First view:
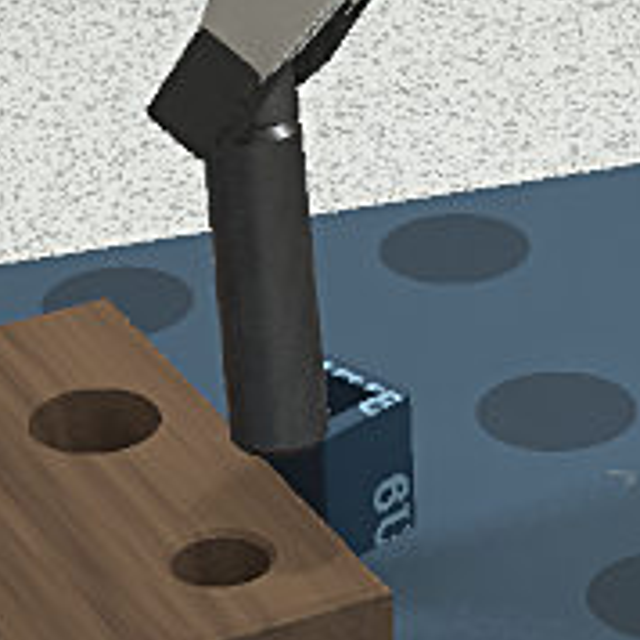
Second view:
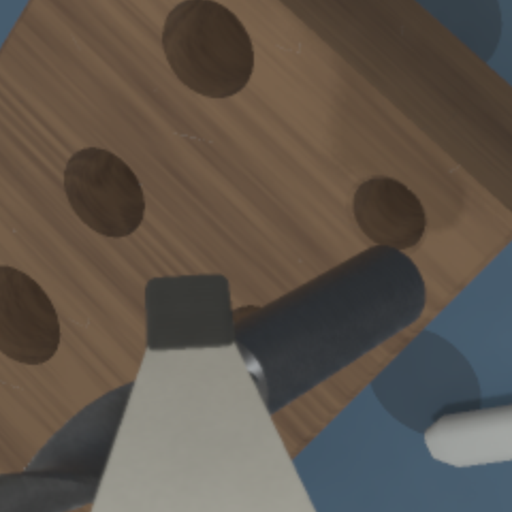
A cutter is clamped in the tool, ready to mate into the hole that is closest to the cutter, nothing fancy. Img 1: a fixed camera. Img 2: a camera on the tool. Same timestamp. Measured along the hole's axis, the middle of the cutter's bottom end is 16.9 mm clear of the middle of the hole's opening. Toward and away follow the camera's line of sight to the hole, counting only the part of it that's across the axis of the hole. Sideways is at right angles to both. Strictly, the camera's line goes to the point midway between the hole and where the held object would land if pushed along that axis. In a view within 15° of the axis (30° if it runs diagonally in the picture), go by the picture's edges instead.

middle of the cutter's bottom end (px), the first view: (280, 443)
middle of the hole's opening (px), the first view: (219, 557)
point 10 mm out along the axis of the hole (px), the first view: (215, 481)
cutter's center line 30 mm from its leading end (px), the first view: (256, 186)
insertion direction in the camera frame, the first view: [0.05, 0.88, 0.47]
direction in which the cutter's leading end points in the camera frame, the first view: [0.09, 0.95, 0.30]
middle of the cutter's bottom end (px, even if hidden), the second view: (393, 283)
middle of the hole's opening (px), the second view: (386, 216)
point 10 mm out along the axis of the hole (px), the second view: (356, 247)
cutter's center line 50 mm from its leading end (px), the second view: (153, 427)
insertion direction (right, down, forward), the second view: [0.53, -0.30, 0.80]
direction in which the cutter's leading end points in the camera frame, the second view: [0.63, -0.15, 0.76]
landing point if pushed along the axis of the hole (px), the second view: (442, 227)
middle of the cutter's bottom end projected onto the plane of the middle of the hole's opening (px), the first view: (287, 573)
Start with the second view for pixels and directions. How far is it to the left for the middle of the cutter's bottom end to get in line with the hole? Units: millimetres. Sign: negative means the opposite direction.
7
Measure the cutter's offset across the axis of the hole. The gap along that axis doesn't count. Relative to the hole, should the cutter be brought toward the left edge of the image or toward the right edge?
It should be brought toward the left edge.
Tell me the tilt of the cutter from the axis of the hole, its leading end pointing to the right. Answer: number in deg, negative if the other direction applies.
10
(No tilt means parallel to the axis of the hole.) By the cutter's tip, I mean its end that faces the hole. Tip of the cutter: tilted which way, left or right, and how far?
10° to the right
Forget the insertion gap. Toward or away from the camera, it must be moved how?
Away from the camera
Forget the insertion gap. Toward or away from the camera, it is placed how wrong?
Too much toward the camera
